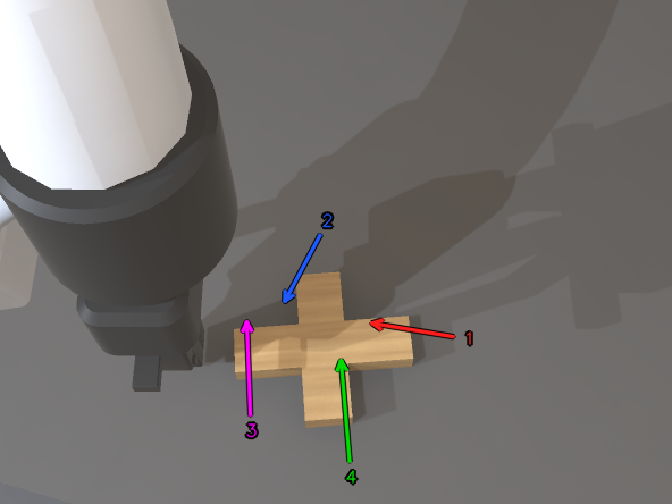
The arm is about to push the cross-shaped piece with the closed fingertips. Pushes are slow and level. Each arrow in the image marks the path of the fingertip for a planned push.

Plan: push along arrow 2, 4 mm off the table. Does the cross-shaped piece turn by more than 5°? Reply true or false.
true
